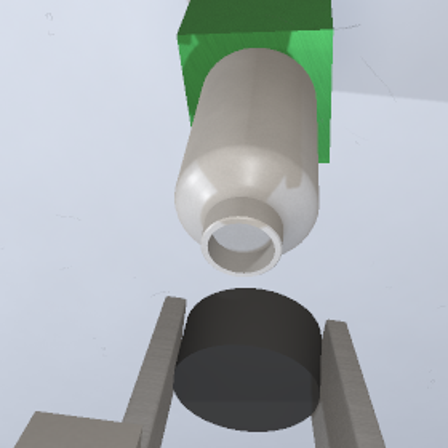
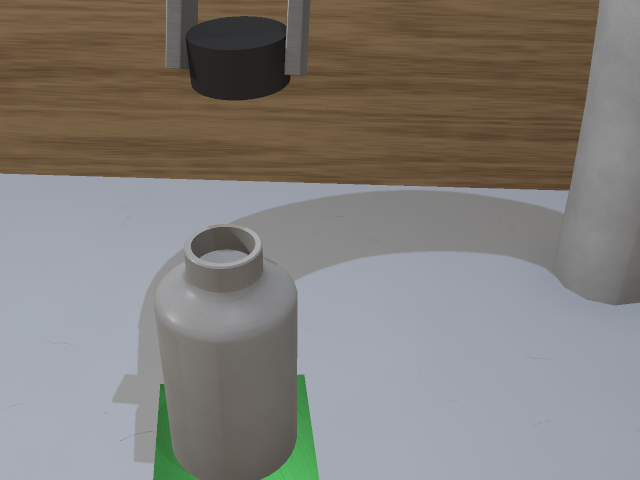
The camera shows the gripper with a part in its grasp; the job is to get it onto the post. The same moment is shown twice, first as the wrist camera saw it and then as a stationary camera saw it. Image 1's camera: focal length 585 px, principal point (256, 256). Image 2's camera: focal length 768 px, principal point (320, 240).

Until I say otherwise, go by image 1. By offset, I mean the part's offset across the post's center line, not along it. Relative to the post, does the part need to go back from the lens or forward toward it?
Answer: Back from the lens, 20.1 mm.

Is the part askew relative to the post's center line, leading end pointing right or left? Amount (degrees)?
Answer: right, 2°

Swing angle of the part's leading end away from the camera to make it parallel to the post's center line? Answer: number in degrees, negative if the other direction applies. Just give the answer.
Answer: -1

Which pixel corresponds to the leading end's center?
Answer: (253, 334)

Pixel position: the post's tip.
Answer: (241, 249)

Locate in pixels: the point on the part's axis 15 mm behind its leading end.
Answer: (245, 388)

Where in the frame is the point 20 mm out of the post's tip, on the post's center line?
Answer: (235, 295)

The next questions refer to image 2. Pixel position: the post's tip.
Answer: (223, 244)

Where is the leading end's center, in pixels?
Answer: (241, 80)

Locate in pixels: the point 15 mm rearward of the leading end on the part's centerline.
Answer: (237, 35)

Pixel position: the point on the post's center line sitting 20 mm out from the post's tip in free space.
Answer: (220, 193)

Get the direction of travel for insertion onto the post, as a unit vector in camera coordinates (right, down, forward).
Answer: [-0.02, 0.83, 0.56]

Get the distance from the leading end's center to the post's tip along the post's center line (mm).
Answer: 50.2 mm

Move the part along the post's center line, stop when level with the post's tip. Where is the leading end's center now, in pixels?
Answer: (246, 212)

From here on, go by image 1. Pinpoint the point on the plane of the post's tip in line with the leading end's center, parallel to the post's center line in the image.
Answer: (264, 201)
